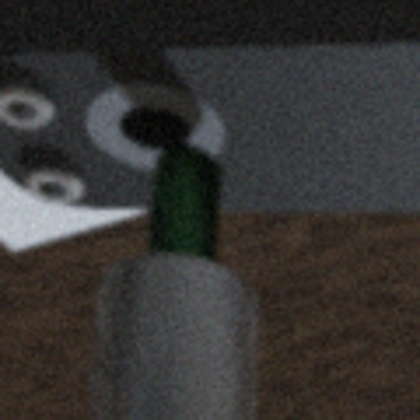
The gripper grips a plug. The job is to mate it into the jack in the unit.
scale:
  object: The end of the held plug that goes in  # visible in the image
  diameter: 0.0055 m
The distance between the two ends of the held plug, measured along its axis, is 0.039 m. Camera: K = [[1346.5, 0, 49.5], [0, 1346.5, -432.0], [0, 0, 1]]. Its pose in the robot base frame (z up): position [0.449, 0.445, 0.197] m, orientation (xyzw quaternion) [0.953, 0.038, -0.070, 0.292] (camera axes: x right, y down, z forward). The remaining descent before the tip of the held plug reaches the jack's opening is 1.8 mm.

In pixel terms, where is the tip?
(189, 156)
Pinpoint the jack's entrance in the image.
(155, 128)
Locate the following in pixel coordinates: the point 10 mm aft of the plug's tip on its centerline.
(180, 280)
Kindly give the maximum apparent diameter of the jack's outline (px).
74
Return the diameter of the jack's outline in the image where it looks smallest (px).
44
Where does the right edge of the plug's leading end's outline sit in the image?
(212, 160)
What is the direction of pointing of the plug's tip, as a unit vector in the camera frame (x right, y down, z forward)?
[0.15, -0.59, 0.79]
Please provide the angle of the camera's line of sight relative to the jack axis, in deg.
56
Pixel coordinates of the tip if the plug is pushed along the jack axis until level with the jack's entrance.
(190, 136)
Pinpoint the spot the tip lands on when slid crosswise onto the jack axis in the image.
(153, 148)
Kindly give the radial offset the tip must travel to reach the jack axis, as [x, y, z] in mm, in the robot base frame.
[-3.0, 0.4, 0.0]
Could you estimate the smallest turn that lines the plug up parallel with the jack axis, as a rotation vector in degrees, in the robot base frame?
[-3, 0, 0]
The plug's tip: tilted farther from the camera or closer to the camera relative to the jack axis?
Closer
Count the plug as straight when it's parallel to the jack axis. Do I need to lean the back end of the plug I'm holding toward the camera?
Yes.
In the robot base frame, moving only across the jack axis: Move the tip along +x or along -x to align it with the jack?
-x
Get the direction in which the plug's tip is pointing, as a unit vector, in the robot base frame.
[-0.01, 0.05, -1.00]
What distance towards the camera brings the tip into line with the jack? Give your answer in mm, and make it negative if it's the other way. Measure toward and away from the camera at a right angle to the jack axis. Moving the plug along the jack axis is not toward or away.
+0.5
